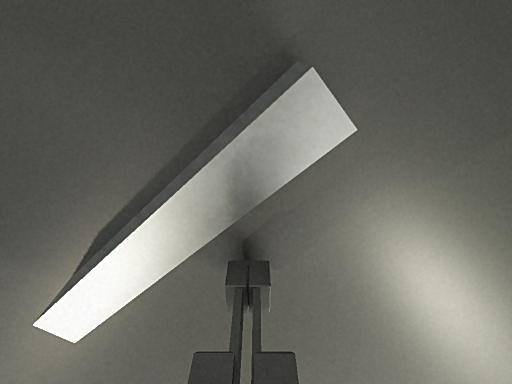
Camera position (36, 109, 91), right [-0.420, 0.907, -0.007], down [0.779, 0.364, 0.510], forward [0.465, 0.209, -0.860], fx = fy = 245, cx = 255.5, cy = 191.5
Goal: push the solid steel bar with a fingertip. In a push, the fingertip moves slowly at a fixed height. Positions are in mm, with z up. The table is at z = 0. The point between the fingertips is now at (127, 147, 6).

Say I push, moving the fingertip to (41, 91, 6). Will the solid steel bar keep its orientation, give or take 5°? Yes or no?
No

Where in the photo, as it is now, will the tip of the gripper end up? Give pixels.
(192, 35)

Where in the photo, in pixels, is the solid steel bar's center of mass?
(164, 229)

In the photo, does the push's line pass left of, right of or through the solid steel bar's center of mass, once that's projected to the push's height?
Right of it

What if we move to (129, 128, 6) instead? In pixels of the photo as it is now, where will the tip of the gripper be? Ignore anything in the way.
(212, 265)

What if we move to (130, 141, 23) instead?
(233, 305)

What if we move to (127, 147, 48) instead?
(245, 368)
